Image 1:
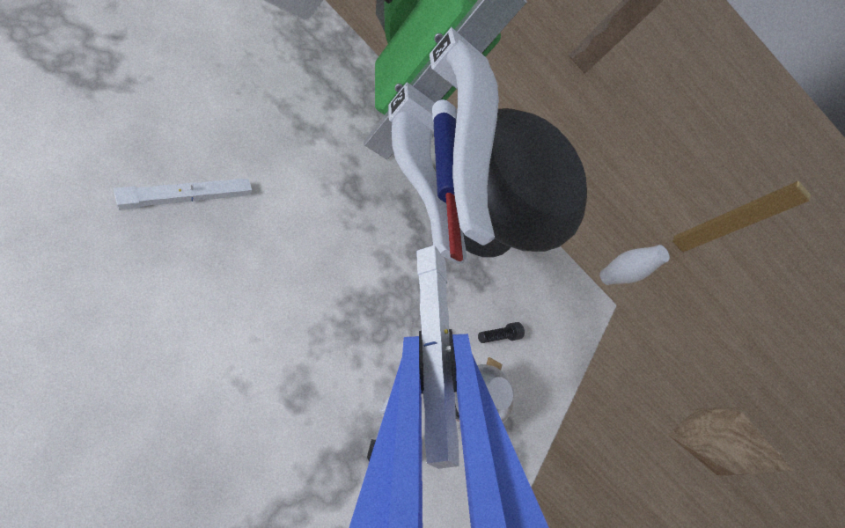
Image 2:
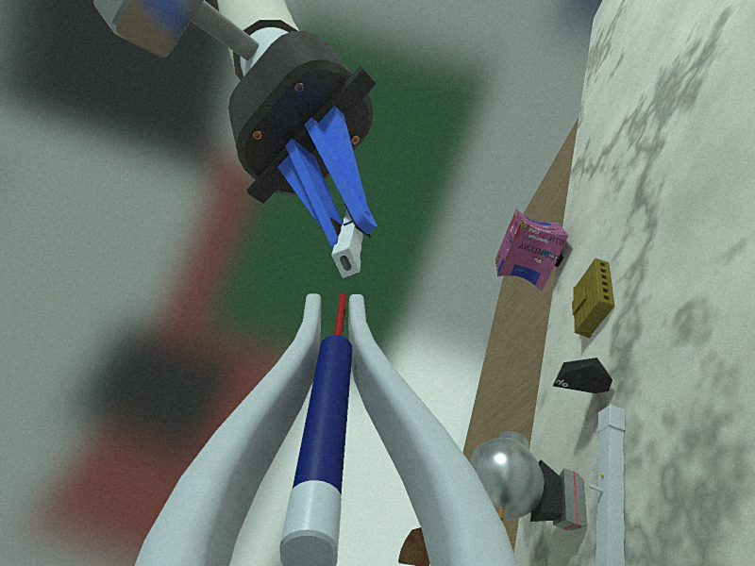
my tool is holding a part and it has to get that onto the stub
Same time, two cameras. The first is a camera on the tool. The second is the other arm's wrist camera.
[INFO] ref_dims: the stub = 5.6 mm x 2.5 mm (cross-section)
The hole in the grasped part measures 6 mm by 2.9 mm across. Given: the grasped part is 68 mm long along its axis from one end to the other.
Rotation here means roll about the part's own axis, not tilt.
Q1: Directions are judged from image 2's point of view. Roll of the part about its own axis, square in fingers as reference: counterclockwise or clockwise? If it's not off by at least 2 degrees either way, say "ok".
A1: Clockwise
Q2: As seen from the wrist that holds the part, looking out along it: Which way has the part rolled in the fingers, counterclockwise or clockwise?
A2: Counterclockwise
